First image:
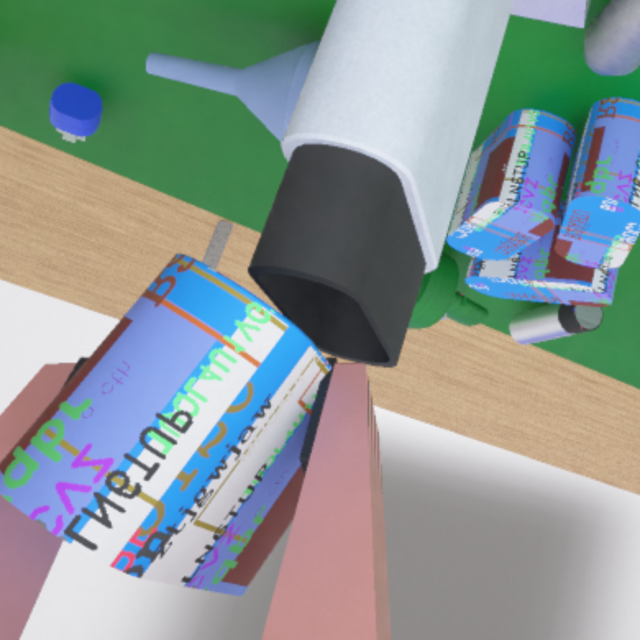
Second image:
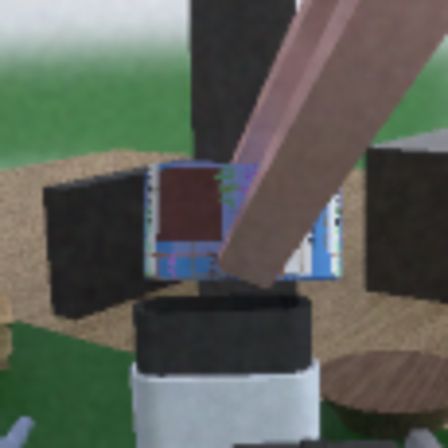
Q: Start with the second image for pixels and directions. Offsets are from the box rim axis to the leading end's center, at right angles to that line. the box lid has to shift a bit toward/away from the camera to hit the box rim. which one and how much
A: toward, 4.6 mm
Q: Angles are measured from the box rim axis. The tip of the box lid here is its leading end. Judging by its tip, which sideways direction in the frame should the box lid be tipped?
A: Right
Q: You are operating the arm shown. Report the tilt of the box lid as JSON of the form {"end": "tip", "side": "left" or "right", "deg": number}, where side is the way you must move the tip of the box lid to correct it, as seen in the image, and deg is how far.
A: {"end": "tip", "side": "right", "deg": 2}
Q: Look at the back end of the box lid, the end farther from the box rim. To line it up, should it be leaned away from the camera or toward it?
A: Toward it
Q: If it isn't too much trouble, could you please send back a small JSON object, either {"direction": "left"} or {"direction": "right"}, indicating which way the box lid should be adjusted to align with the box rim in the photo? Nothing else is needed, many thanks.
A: {"direction": "left"}
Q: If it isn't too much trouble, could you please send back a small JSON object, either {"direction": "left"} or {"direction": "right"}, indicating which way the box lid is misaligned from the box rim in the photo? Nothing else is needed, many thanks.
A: {"direction": "right"}
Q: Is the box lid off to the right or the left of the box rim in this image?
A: The right
